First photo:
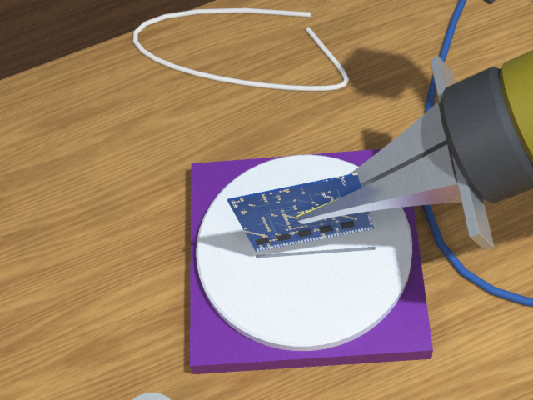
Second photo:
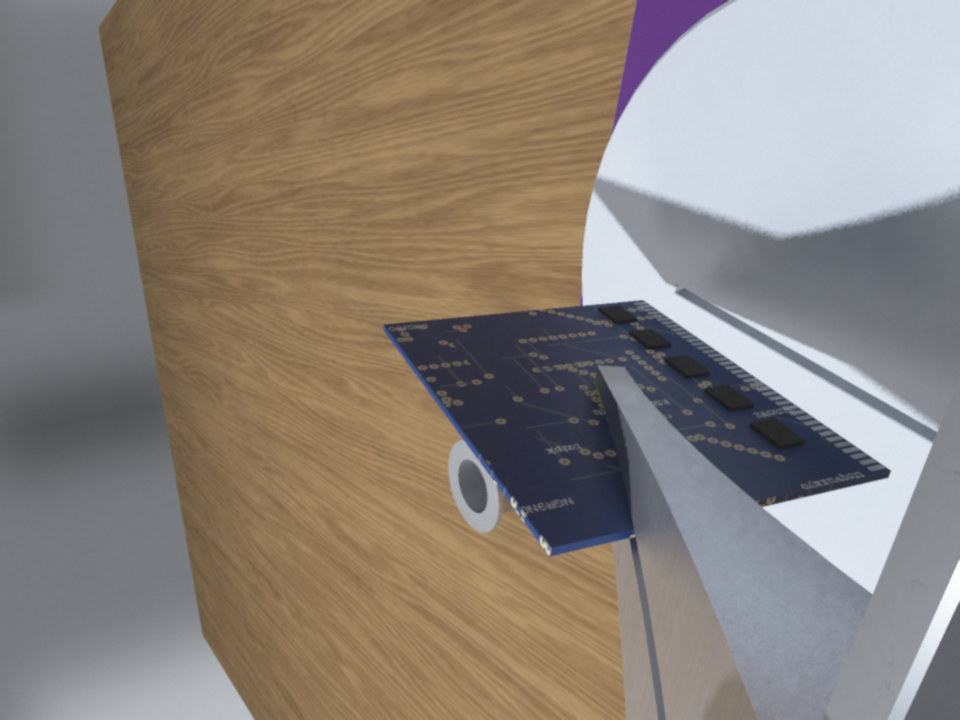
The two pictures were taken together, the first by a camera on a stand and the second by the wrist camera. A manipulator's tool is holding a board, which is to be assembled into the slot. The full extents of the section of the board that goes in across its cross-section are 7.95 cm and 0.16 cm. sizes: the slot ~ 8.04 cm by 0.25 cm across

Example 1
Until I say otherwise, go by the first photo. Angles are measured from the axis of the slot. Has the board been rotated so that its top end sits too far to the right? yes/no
no
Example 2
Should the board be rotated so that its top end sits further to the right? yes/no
yes
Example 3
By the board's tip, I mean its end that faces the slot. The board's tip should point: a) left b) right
a
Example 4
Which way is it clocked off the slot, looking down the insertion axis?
Counterclockwise
